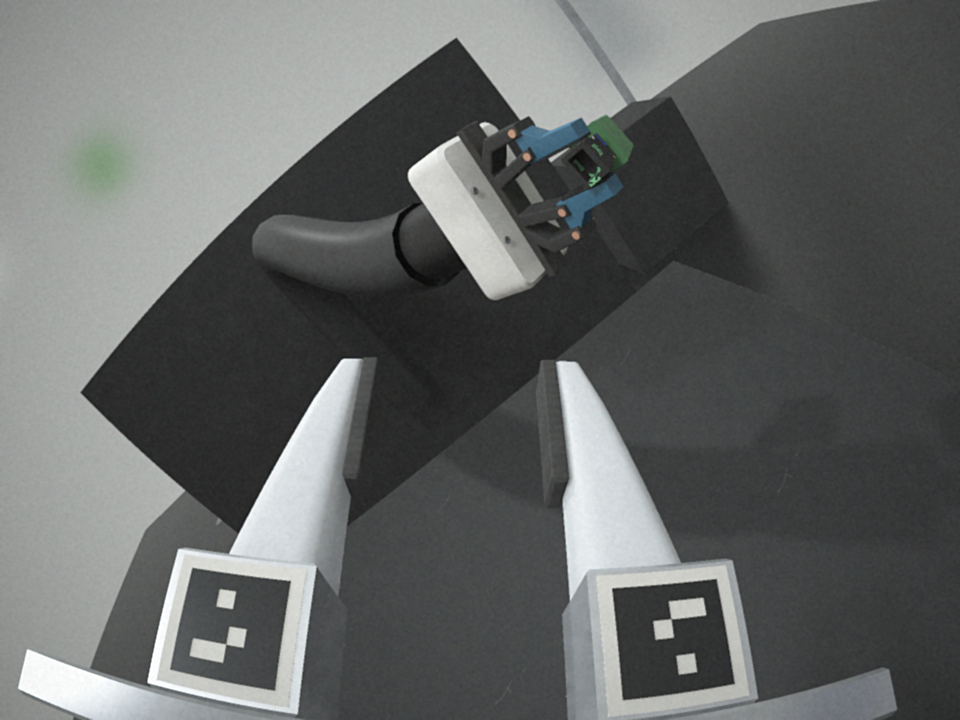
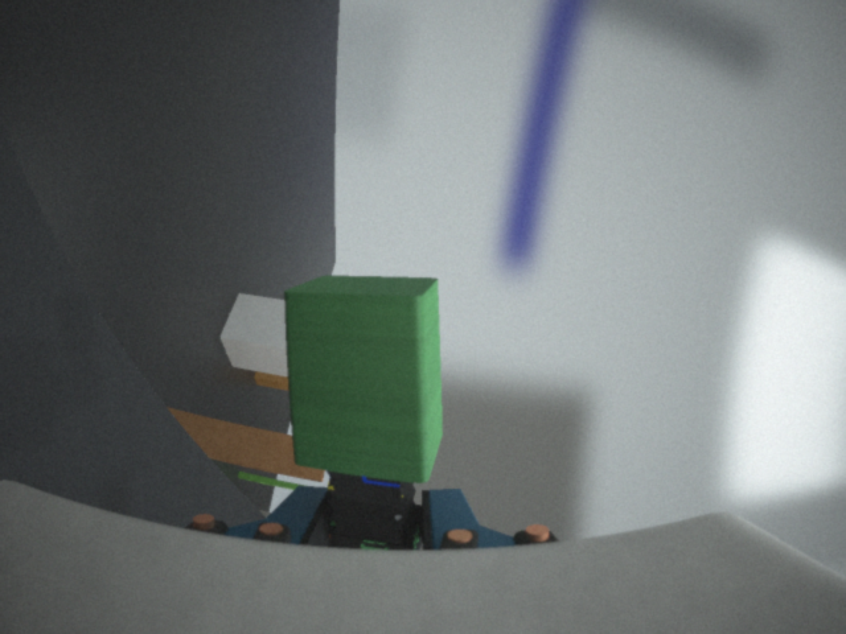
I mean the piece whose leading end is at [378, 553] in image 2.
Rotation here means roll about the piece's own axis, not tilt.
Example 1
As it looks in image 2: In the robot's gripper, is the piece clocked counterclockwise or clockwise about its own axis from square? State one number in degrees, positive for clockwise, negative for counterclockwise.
11.3
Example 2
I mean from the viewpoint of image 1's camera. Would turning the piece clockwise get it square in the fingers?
Yes
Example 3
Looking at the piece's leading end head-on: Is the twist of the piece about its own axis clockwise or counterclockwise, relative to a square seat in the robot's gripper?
Counterclockwise
